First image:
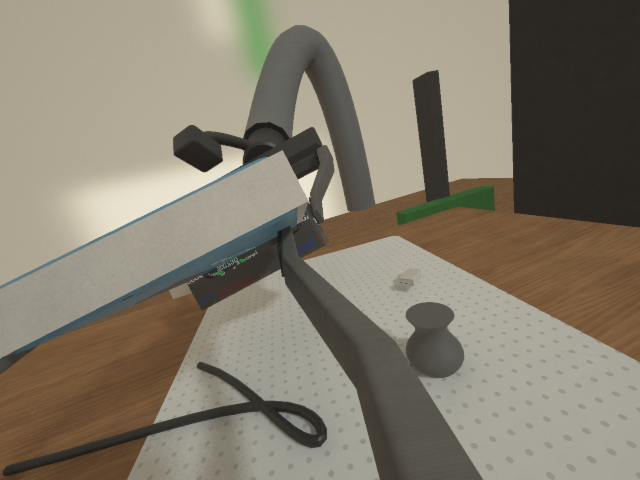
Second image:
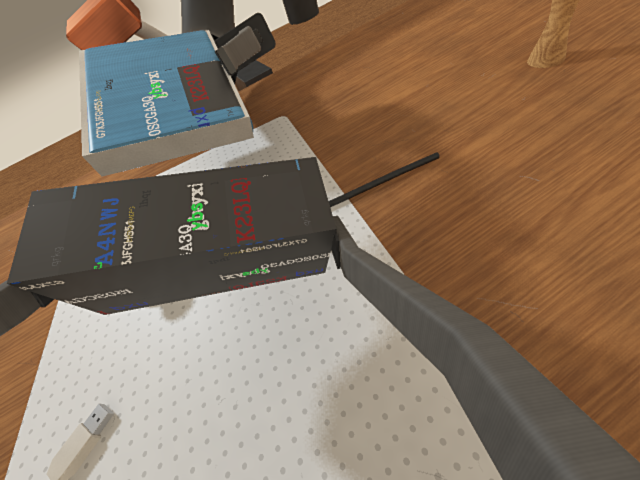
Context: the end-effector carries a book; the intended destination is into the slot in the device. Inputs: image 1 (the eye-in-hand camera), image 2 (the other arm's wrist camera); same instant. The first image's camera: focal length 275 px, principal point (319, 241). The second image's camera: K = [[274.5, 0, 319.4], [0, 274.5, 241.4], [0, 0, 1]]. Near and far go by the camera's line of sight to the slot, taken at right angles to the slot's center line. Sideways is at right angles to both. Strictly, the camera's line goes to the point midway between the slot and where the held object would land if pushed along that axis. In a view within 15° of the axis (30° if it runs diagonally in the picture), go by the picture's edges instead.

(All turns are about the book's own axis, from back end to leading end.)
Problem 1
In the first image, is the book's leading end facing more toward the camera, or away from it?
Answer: Away
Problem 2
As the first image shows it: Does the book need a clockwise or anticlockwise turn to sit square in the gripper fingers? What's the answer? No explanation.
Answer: Clockwise
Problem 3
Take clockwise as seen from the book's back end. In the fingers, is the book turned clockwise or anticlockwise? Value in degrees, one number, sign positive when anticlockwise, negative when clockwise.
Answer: +20
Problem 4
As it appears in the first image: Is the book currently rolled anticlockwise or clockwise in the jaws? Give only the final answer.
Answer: Anticlockwise
